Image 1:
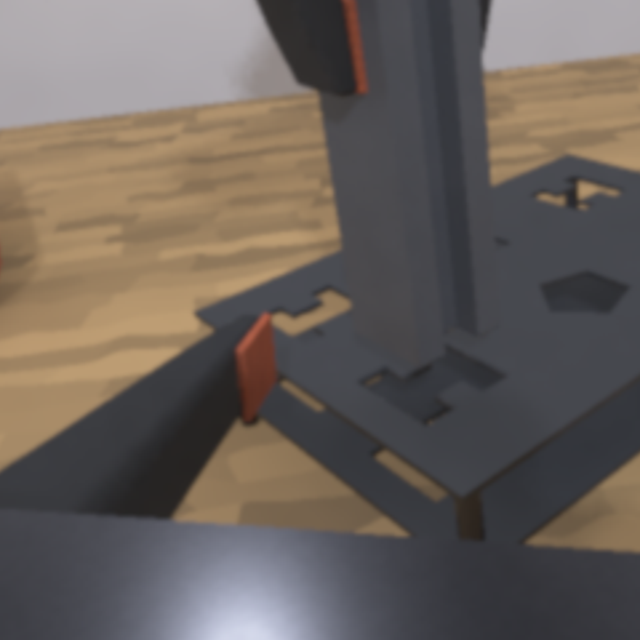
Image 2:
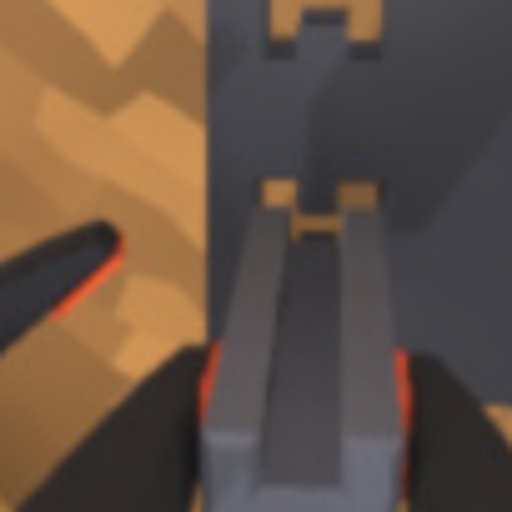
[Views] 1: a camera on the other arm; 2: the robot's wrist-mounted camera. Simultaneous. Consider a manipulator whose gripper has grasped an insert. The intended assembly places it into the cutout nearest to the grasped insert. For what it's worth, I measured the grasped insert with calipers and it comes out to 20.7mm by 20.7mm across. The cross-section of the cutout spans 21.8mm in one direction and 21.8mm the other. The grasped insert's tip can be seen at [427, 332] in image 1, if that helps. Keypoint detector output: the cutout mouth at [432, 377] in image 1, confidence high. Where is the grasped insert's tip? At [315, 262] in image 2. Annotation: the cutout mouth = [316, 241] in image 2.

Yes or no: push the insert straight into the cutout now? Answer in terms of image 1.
Yes. It's lined up and straight, so guide it straight in.
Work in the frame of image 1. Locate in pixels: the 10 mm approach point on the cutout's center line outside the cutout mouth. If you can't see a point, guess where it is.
[427, 336]
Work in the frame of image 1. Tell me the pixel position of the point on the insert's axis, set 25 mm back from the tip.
[414, 216]
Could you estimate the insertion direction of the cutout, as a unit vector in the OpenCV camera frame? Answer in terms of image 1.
[0.09, 0.89, 0.44]
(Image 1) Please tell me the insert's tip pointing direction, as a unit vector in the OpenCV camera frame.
[0.08, 0.90, 0.44]
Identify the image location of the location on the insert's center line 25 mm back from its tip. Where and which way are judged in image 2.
[311, 320]
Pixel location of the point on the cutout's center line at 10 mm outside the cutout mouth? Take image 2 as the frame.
[314, 260]
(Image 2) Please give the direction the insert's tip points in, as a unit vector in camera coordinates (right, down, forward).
[0.08, -0.34, 0.93]
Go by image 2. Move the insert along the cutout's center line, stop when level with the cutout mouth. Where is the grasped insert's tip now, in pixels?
[317, 242]
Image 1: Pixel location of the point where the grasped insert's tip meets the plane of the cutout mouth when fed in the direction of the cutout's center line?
[433, 377]
